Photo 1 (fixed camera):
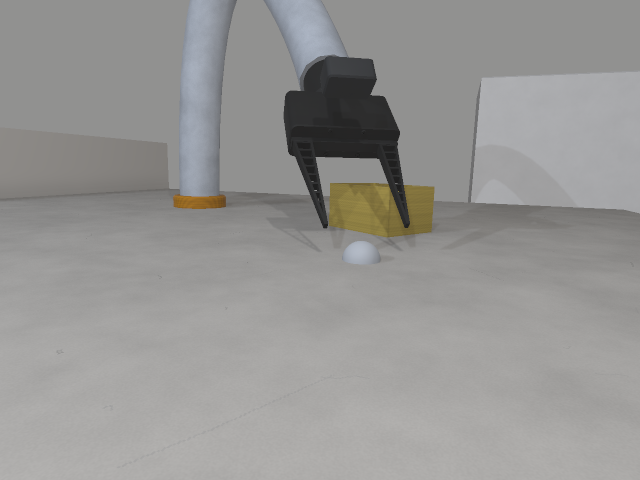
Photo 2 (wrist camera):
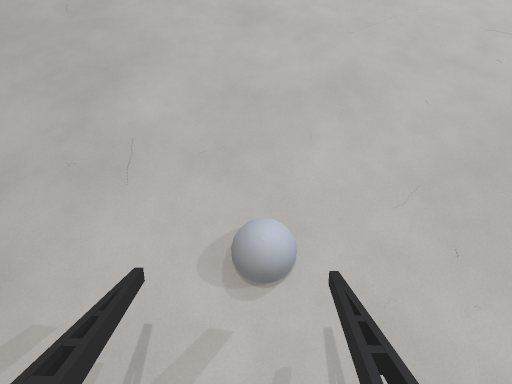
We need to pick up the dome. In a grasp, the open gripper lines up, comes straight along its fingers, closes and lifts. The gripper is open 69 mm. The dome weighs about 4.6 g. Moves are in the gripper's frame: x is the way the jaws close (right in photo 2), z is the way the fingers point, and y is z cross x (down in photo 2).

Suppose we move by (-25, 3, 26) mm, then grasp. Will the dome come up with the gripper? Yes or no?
No

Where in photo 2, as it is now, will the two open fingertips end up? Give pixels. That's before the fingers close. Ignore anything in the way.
(111, 246) and (262, 249)

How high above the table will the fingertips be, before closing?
7 mm

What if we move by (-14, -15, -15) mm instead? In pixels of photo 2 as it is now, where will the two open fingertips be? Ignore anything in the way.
(75, 258) and (295, 261)

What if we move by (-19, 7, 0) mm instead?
(97, 289) and (277, 293)
